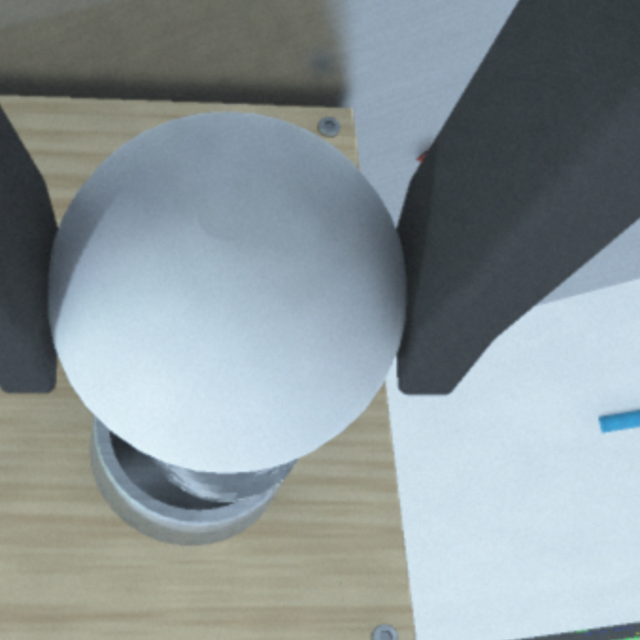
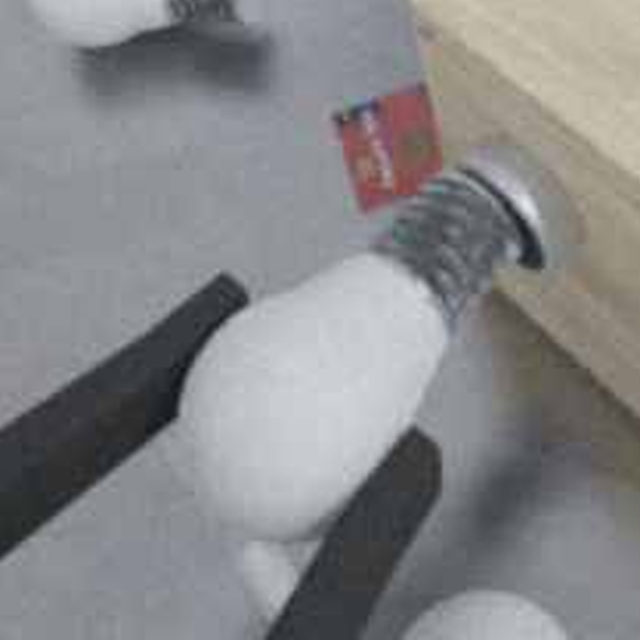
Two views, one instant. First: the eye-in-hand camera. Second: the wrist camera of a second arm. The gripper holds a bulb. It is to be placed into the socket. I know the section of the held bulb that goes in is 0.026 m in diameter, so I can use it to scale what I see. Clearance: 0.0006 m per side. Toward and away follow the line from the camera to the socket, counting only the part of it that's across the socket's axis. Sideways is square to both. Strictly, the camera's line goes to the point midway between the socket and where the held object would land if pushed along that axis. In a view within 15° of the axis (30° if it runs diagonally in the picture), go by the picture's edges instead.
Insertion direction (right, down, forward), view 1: [-0.13, 0.44, 0.89]
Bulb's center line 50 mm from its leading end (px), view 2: [312, 396]
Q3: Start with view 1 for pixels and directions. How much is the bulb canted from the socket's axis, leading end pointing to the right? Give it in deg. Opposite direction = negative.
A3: 6.2
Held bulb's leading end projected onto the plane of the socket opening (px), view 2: [485, 206]
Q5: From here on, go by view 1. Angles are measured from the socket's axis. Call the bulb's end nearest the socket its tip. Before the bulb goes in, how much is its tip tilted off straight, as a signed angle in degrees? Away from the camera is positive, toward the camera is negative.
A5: +7.8°
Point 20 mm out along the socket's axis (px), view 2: [430, 284]
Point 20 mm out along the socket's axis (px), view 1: [212, 375]
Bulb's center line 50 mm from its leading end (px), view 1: [226, 304]
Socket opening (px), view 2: [499, 220]
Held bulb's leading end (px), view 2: [477, 213]
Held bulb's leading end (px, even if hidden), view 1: [226, 425]
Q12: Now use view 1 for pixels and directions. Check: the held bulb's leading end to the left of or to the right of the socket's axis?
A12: Right
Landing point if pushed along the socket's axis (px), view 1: [224, 430]
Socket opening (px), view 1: [195, 427]
